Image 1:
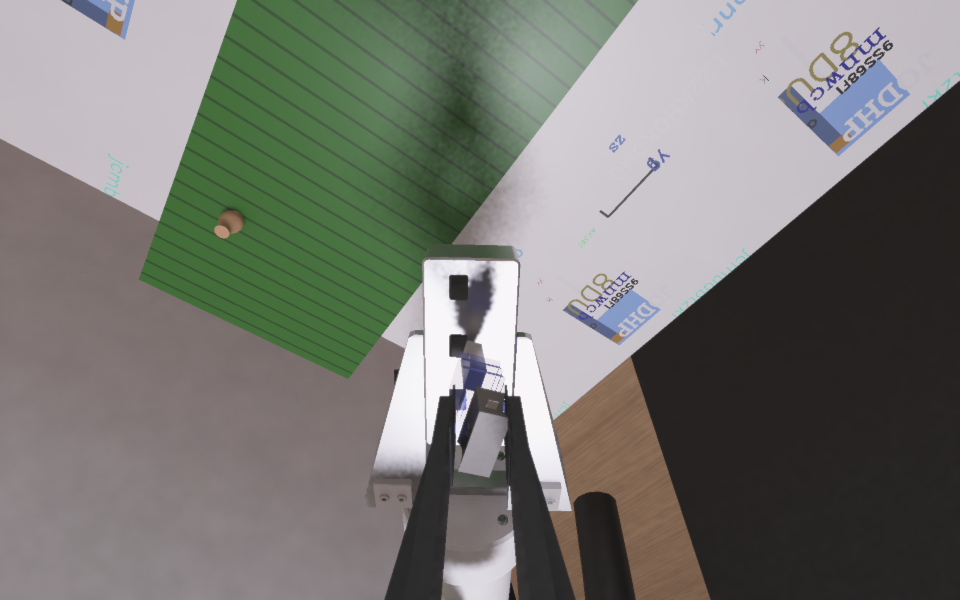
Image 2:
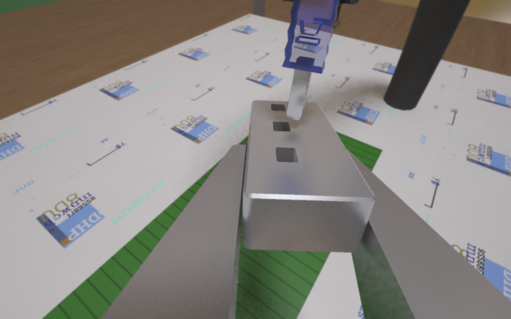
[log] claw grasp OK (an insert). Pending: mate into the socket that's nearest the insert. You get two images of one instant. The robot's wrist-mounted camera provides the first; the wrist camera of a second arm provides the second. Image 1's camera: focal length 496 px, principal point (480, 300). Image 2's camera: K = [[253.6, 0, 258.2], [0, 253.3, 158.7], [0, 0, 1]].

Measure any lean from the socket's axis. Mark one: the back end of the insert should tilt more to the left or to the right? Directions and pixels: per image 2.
left

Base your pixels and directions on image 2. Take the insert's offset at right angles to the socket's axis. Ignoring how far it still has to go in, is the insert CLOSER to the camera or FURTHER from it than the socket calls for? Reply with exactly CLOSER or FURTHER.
FURTHER

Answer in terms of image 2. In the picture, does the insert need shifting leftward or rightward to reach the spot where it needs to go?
It needs shifting leftward.

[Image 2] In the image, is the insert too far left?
No

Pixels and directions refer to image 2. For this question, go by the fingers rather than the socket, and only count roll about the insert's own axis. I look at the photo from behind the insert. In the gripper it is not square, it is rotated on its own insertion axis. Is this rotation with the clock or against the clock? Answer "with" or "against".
with

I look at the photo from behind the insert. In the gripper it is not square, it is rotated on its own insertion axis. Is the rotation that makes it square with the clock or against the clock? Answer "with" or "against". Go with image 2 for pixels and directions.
against

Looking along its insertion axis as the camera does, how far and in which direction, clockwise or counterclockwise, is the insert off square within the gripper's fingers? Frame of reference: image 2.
It's 17° clockwise off square in the fingers.

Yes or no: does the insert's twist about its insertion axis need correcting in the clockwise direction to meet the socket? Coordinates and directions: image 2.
No
